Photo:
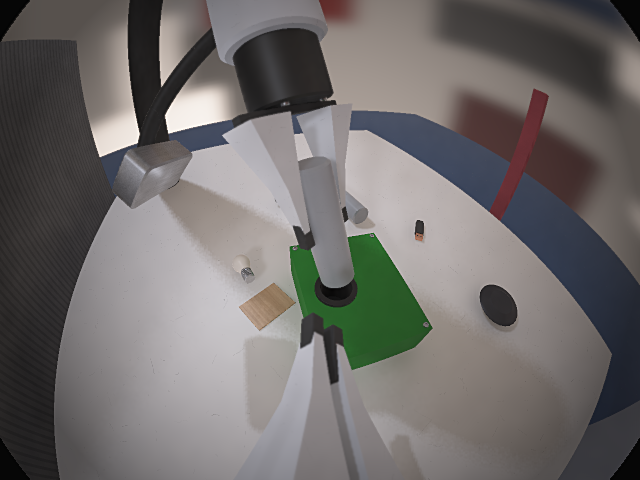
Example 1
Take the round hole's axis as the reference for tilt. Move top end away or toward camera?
toward
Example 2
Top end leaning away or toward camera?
away
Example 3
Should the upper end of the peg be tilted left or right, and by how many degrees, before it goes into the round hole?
Right, 16 degrees
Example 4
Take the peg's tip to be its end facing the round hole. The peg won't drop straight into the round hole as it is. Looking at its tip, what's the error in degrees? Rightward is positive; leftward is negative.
+16°
